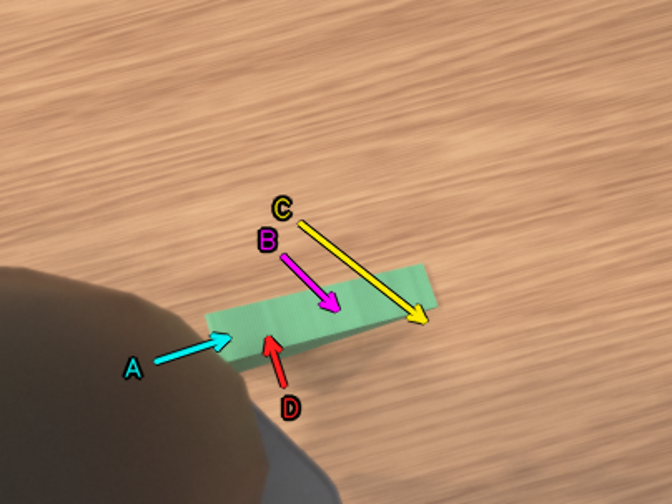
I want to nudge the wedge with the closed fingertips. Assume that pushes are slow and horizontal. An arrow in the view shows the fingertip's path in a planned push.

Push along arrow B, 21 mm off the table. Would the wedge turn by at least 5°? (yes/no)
yes
